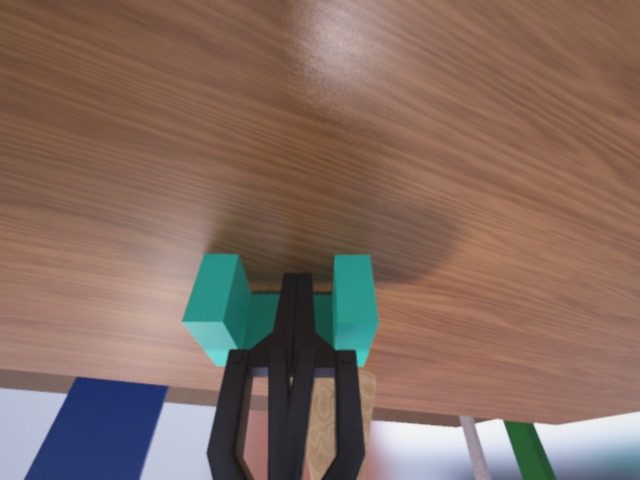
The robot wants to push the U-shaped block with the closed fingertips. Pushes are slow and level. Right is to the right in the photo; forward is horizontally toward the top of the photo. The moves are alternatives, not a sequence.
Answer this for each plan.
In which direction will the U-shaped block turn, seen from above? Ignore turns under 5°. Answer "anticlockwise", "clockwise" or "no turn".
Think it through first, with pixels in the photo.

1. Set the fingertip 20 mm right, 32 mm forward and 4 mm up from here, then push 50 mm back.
Center of mass: (289, 318)
Path: (344, 243) to (337, 306)
Looking along the push, its line passes 24 mm left of the center of mass.
Pushing on the left turns it clockwise.
Answer: clockwise

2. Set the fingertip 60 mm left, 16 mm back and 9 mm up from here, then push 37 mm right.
Center of mass: (289, 318)
Path: (179, 313) to (253, 313)
The line of the push goes through the center of mass.
That leaves almost no lever to turn it.
Answer: no turn

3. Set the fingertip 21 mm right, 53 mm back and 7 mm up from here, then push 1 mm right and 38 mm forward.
Center of mass: (289, 318)
Path: (337, 339) to (343, 309)
Looking along the push, its line passes 26 mm right of the center of mass.
Pushing on the right turns it counterclockwise.
Answer: anticlockwise

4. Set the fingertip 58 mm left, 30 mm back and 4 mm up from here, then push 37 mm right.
Center of mass: (289, 318)
Path: (194, 316) to (263, 316)
Looking along the push, its line passes 14 mm right of the center of mass.
Pushing on the right turns it counterclockwise.
Answer: anticlockwise

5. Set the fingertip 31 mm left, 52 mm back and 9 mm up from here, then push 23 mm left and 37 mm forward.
Center of mass: (289, 318)
Path: (250, 342) to (188, 312)
Looking along the push, its line passes 41 mm left of the center of mass.
Pushing on the left turns it clockwise.
Answer: clockwise
